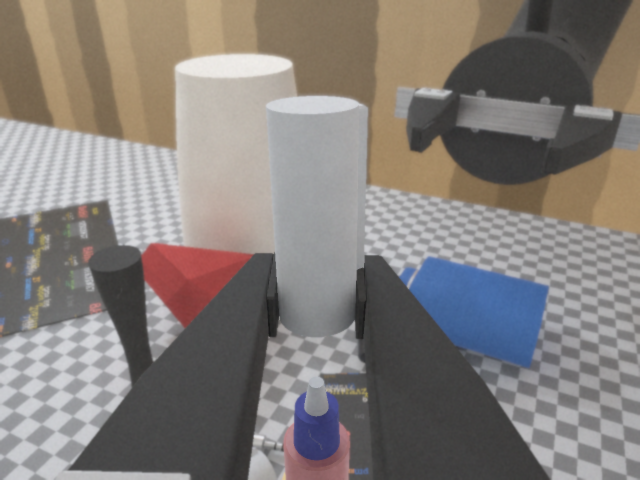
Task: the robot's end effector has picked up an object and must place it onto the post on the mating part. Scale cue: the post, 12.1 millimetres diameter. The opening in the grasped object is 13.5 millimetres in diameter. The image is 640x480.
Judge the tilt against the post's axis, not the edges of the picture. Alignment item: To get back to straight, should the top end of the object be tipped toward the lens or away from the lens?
The top end should be tipped 4° toward the lens.

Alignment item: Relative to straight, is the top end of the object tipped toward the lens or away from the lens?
The top end is tipped 4° away from the lens.

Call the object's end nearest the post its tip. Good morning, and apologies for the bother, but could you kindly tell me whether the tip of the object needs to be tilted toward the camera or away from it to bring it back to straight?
Away

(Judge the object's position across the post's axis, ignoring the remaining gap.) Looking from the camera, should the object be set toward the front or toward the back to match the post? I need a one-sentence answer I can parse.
It should be set toward the front.
